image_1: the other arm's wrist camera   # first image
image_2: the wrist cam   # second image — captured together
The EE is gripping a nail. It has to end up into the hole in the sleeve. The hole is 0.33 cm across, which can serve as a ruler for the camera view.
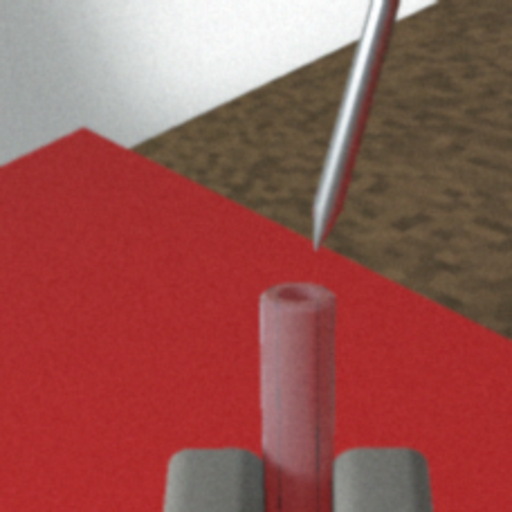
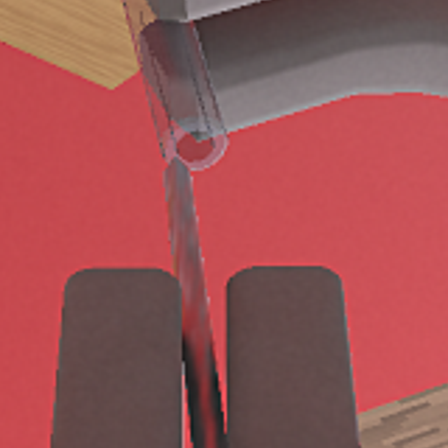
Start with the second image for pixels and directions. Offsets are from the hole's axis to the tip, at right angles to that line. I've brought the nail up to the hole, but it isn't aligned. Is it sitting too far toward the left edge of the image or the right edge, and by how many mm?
The left edge, 1.9 mm
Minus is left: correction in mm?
1.9 mm
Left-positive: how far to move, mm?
-1.9 mm
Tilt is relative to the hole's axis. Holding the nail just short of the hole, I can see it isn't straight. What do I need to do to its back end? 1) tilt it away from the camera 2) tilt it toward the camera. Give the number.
1
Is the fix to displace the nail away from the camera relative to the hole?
Yes
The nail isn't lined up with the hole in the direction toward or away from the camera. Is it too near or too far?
Too near
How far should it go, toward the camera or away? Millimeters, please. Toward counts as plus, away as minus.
-1.7 mm
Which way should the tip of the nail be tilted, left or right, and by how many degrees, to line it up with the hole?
Left, 3 degrees
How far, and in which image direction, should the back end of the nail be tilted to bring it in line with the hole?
3° to the right
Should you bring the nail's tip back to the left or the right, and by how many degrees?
The left, 3°
